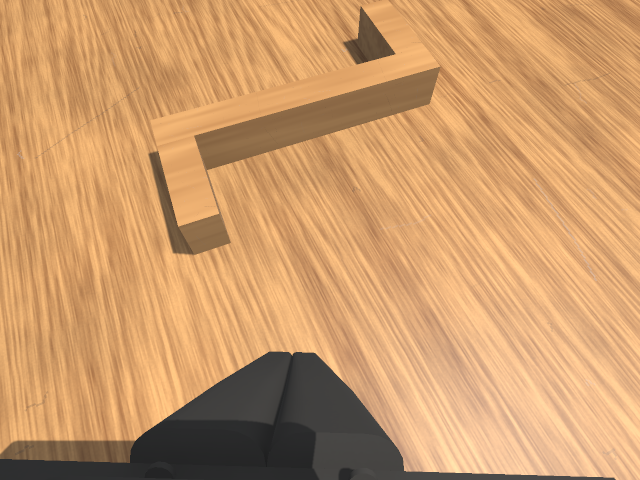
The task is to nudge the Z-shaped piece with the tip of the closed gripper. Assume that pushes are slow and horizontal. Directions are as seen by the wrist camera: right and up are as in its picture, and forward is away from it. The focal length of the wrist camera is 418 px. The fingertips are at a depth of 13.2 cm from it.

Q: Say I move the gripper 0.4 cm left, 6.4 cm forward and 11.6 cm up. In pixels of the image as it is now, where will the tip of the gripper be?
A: (293, 71)

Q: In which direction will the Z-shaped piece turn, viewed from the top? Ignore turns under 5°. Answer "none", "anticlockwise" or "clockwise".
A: clockwise
